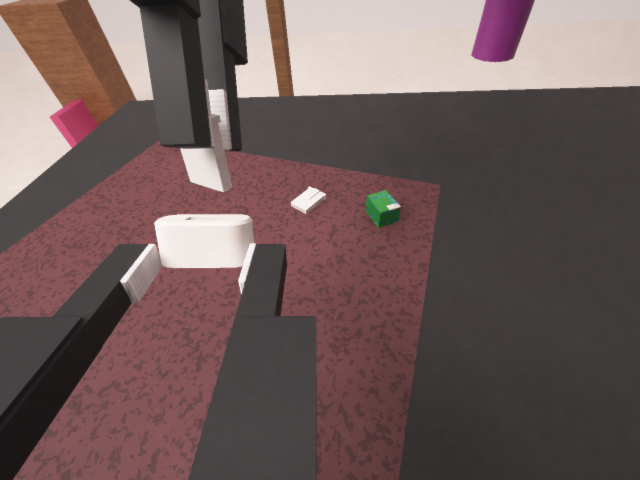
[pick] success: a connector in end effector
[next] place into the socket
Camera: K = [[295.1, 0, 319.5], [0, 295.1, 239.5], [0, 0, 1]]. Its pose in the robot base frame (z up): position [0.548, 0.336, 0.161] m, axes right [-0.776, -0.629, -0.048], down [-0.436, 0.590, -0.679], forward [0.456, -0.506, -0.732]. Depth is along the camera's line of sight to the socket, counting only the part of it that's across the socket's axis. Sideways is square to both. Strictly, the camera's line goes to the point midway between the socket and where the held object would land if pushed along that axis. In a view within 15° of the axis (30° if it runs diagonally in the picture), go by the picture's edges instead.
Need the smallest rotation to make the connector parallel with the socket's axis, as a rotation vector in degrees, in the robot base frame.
[17, 13, 1]
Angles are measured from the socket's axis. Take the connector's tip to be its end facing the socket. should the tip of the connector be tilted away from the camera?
no
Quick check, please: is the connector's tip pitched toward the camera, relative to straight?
No
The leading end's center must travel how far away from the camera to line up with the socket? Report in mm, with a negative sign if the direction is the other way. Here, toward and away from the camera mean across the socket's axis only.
-8.2
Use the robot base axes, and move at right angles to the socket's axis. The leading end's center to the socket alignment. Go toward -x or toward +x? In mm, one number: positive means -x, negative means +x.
+5.9
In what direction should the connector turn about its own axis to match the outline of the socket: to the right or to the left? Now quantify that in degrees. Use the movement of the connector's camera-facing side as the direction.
29.7 degrees right
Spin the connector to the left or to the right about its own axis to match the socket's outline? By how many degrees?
29.7 degrees right
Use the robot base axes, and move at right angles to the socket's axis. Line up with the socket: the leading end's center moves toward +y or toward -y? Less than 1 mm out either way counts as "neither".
+y
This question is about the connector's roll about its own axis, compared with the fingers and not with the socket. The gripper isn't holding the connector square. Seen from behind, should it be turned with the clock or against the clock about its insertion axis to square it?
It should be turned against the clock.
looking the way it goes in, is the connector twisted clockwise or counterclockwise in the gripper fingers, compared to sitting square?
clockwise
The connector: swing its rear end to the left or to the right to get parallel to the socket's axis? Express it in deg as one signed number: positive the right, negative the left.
+7.8
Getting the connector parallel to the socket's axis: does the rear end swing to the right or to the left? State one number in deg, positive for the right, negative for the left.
+7.8
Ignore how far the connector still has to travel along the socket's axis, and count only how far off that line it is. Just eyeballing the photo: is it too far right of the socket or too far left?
It's too far right.
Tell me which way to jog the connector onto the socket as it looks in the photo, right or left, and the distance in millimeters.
Left, 1.2 millimeters
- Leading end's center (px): [211, 185]
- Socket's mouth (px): [211, 218]
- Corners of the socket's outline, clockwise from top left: [183, 220], [189, 216], [237, 216], [234, 220]
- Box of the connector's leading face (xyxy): [190, 177, 232, 193]
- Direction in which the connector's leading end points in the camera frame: [0.01, 0.78, 0.62]
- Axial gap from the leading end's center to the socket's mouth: 10.8 mm
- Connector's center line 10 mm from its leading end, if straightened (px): [208, 156]
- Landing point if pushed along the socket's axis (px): [214, 213]
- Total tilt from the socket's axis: 21.5 degrees
